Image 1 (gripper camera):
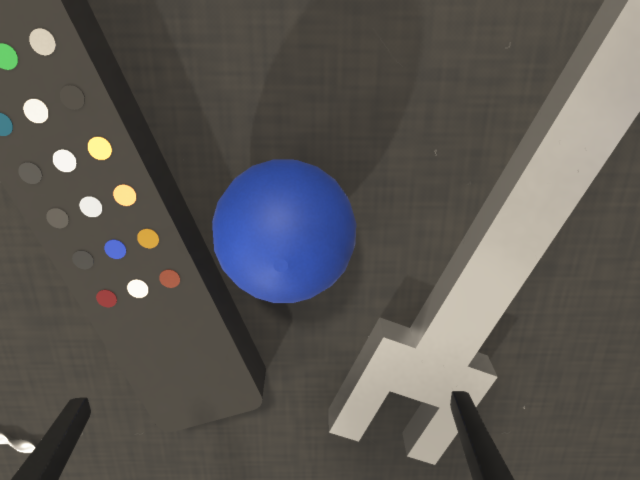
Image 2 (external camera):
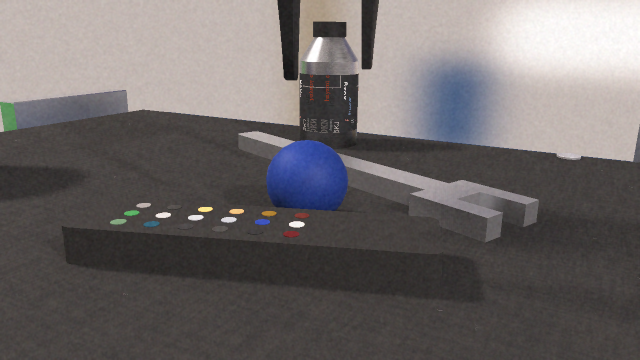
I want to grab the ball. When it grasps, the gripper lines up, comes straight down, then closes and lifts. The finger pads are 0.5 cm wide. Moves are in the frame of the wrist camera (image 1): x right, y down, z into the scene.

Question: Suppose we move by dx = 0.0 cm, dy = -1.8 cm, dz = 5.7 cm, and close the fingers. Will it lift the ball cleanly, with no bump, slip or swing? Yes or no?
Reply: No

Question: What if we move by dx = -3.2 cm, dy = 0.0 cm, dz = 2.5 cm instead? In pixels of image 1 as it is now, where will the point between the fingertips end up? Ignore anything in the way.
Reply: (163, 374)

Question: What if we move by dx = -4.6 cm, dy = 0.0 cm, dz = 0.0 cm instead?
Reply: (71, 401)
